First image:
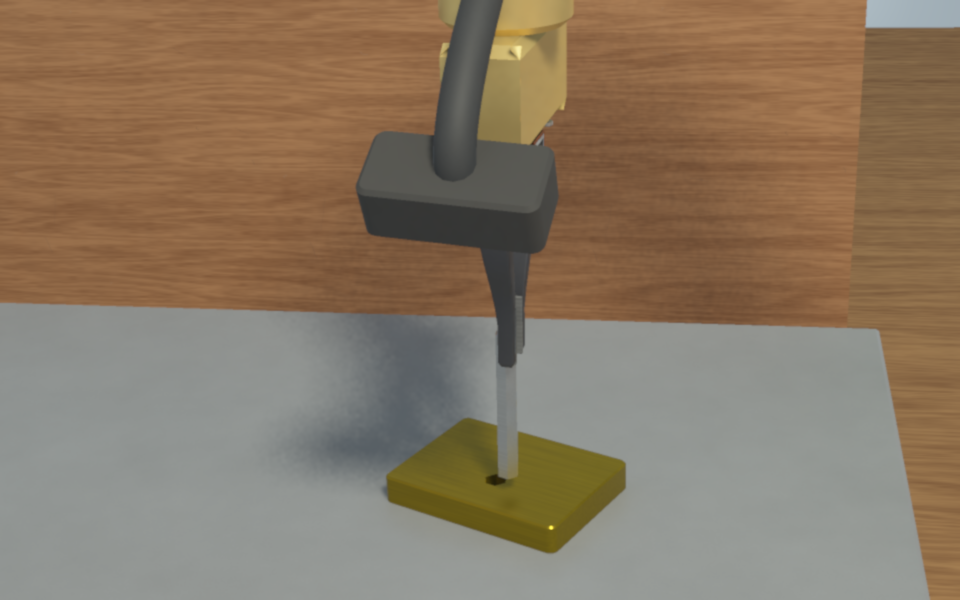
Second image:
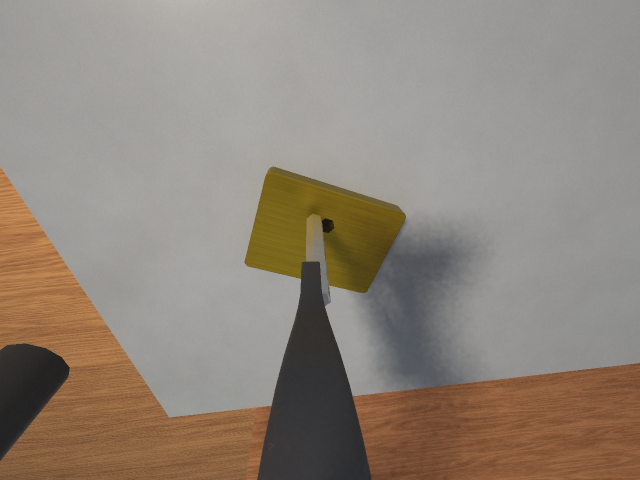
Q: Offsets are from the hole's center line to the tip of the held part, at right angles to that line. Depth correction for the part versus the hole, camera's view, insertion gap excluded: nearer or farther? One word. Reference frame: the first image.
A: farther
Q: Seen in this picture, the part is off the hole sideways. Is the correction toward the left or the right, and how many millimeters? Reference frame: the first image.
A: Toward the left, 5.3 mm
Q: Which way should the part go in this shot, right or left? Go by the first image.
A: It should go left.
